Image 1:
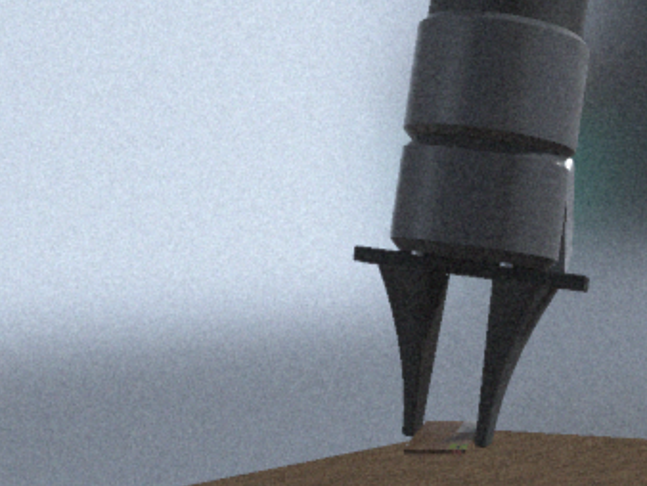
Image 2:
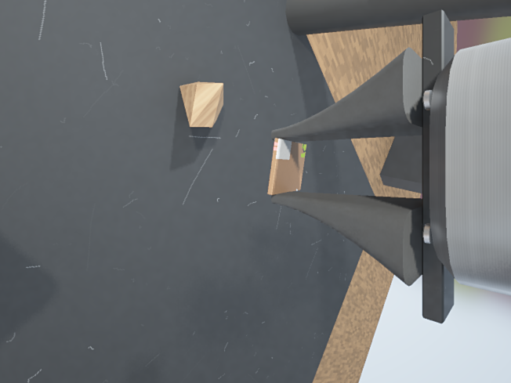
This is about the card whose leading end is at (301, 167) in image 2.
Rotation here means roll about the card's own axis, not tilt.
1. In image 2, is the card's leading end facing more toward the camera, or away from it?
away
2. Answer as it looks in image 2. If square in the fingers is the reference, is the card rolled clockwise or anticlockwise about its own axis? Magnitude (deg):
clockwise, 8°
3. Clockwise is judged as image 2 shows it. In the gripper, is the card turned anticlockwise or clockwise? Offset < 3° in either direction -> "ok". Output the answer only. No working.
clockwise
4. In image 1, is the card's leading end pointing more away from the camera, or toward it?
toward
